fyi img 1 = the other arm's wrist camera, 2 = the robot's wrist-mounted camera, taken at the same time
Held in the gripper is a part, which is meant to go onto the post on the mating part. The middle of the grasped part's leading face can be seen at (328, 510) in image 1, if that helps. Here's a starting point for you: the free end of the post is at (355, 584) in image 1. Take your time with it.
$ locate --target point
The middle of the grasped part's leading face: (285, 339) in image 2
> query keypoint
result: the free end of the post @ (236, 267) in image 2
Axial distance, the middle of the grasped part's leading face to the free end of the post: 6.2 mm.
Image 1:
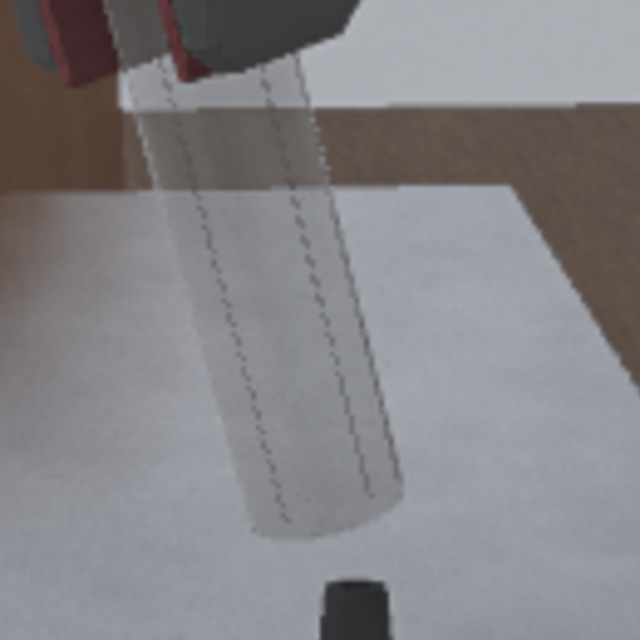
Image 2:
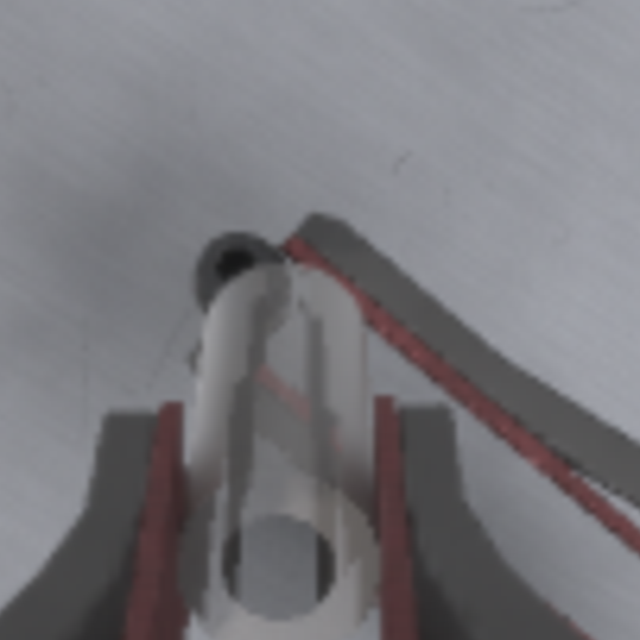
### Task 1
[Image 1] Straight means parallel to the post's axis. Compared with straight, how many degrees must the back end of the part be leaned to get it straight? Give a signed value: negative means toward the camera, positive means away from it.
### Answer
+11°
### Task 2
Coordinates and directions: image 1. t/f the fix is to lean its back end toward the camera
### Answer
false
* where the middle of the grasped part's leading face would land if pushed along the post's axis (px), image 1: (328, 599)
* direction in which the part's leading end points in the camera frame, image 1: [0.21, 0.86, 0.46]
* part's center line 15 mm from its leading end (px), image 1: (272, 298)
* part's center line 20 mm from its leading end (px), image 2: (282, 431)
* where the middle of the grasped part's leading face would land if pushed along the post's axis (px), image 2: (284, 341)
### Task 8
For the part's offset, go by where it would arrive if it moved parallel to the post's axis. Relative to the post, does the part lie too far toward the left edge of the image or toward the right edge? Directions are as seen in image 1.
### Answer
It lies too far toward the left edge.
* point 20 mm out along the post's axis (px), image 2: (232, 253)
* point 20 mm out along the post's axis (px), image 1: (356, 299)
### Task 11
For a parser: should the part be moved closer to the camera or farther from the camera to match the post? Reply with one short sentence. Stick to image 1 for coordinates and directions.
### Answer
It should be moved farther from the camera.
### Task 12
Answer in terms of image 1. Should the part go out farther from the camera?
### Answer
Yes
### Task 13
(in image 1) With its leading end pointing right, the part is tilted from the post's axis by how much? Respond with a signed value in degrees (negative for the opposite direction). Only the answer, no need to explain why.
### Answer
+14
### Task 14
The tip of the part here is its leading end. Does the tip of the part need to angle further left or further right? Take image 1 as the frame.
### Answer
Further left
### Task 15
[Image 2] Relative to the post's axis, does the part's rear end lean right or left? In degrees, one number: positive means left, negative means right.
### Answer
+1
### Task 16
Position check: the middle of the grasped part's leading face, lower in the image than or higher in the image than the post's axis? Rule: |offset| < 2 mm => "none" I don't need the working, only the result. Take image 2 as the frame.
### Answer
lower
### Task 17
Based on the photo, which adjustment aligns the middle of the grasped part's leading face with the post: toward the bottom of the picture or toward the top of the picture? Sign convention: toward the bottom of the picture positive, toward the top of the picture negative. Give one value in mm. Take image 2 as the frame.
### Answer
-5.1
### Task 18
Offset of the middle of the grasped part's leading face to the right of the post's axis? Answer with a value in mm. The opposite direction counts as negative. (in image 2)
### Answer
+3.3
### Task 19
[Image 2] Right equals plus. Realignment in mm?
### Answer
-3.3 mm
